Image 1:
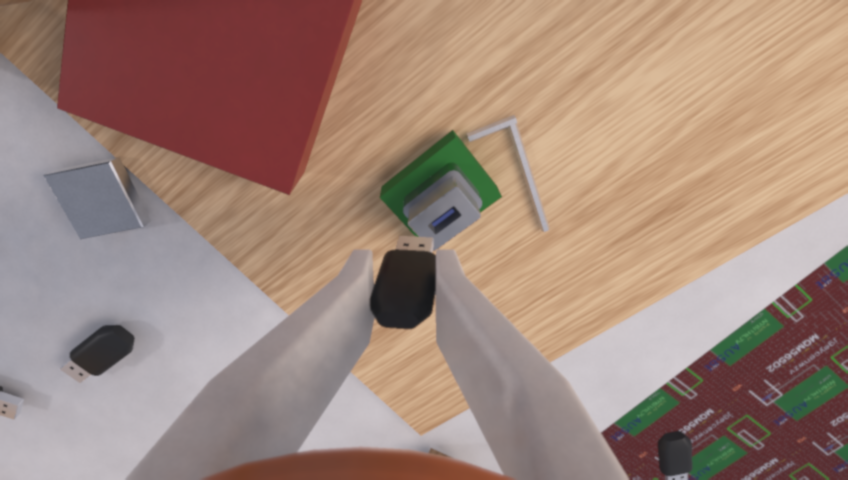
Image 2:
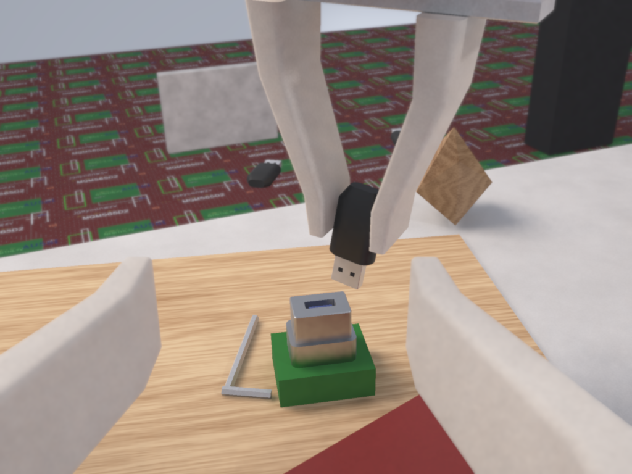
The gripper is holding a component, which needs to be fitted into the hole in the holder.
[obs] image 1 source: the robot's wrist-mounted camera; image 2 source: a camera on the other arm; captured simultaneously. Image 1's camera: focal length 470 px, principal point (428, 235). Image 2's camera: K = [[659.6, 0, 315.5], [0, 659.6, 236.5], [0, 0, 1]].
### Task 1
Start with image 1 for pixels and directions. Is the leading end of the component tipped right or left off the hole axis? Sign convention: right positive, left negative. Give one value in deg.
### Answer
+8
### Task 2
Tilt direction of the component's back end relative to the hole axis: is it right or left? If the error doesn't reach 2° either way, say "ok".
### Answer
Left
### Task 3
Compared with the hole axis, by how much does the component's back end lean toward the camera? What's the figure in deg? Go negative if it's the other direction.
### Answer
-5
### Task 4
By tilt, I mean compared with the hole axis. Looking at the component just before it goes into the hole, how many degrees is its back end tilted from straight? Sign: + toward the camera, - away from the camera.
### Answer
-5°
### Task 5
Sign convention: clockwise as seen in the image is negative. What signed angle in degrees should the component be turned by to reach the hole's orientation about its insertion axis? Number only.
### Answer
39
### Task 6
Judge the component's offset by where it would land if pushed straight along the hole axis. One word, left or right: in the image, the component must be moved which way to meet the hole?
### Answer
right
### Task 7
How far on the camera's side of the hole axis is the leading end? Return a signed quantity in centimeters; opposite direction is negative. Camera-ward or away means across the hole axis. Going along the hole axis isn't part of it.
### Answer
-0.2
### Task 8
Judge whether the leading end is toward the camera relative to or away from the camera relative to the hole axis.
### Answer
Away
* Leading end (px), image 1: (416, 241)
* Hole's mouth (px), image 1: (444, 220)
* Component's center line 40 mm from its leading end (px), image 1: (397, 318)
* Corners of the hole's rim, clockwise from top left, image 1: (427, 225), (453, 205), (462, 215), (435, 235)
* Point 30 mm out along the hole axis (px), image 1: (450, 259)
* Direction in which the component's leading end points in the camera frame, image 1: [0.11, -0.52, 0.84]
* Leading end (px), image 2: (346, 282)
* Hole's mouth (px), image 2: (320, 303)
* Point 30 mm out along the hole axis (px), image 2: (318, 238)
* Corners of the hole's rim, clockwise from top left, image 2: (303, 302), (334, 298), (336, 305), (305, 308)
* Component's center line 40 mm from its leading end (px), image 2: (365, 189)
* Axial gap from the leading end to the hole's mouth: 1.2 cm
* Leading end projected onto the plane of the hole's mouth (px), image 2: (346, 307)
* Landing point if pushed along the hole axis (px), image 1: (416, 227)
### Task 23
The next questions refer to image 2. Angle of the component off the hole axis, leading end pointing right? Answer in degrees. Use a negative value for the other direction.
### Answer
-10
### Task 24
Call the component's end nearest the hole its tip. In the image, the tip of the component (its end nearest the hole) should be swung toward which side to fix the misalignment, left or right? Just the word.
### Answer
right
